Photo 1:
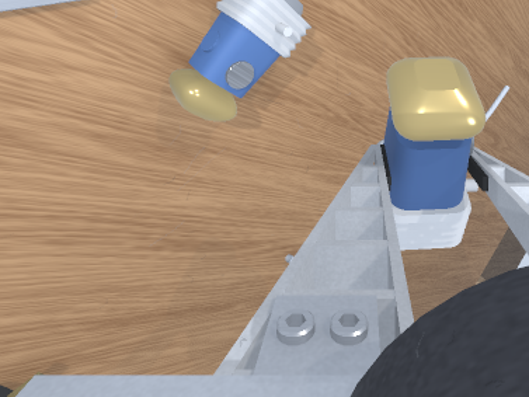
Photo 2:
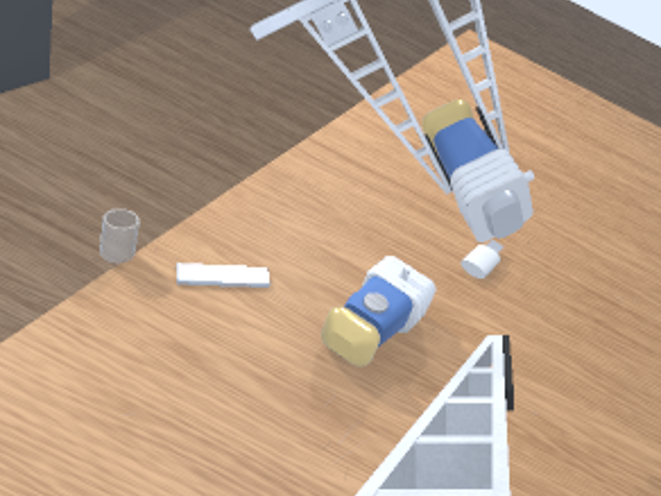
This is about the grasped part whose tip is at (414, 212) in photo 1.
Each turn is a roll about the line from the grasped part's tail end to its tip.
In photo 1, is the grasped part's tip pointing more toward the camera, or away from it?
away
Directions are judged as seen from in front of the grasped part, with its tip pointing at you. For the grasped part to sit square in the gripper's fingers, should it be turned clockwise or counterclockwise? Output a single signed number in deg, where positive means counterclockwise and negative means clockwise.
3
